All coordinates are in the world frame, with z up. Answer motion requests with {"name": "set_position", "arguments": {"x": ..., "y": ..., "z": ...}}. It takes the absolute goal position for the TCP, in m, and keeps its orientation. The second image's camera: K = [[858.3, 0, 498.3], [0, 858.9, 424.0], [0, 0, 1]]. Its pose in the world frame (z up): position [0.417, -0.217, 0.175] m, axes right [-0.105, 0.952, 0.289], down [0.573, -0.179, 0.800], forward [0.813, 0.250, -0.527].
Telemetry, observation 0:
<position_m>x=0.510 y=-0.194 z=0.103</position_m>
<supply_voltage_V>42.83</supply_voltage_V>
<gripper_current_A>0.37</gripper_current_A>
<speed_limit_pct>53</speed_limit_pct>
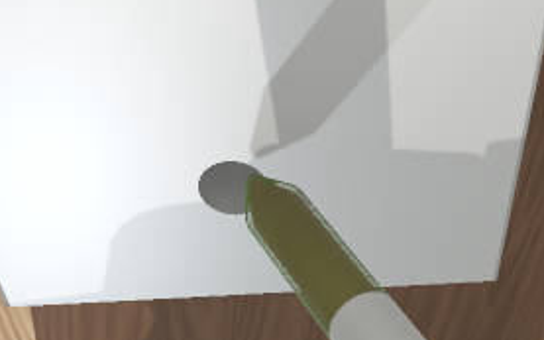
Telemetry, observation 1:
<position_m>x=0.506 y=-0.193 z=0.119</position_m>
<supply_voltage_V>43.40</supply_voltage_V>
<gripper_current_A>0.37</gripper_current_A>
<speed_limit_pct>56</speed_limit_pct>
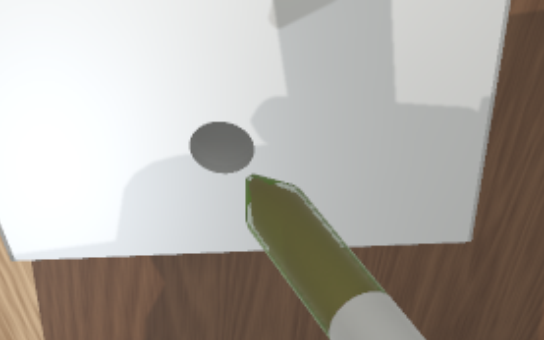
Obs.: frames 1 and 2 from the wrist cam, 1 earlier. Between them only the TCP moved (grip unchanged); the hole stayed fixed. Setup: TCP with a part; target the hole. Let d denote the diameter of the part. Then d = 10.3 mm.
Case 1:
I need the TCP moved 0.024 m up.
{"name": "set_position", "arguments": {"x": 0.506, "y": -0.193, "z": 0.143}}
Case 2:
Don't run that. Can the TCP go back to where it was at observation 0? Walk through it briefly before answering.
Now at x=0.506 y=-0.193 z=0.119
Move by x=0.004 y=-0.001 z=-0.016
x: 0.506 + 0.004 = 0.510
y: -0.193 - 0.001 = -0.194
z: 0.119 - 0.016 = 0.103
=> {"name": "set_position", "arguments": {"x": 0.510, "y": -0.194, "z": 0.103}}
